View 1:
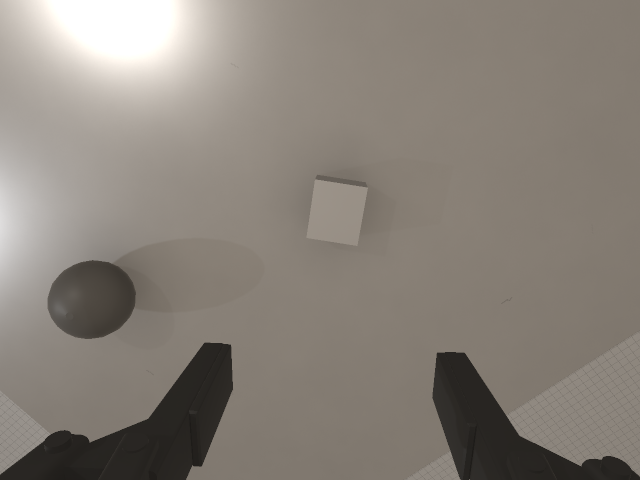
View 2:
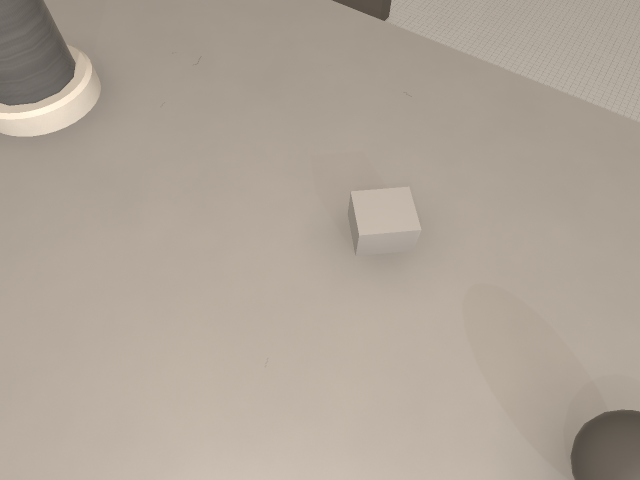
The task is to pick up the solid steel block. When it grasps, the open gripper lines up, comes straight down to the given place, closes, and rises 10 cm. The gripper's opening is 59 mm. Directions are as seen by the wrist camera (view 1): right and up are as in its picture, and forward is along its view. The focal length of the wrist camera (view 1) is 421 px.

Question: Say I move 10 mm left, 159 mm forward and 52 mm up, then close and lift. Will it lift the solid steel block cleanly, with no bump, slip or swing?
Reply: No

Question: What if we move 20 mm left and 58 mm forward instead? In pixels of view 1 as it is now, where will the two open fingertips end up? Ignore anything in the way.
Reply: (213, 326) and (349, 331)

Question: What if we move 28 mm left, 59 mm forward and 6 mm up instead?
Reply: (195, 312) and (330, 317)

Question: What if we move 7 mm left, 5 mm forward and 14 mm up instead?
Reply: (211, 317) and (405, 324)

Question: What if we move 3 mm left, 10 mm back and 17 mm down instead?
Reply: (213, 441) and (431, 451)

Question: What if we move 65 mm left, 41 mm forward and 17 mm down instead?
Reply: (88, 378) and (237, 385)

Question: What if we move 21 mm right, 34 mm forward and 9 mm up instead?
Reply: (305, 315) and (464, 321)

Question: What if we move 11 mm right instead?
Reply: (270, 366) and (472, 374)

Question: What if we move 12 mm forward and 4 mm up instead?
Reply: (240, 341) and (423, 348)
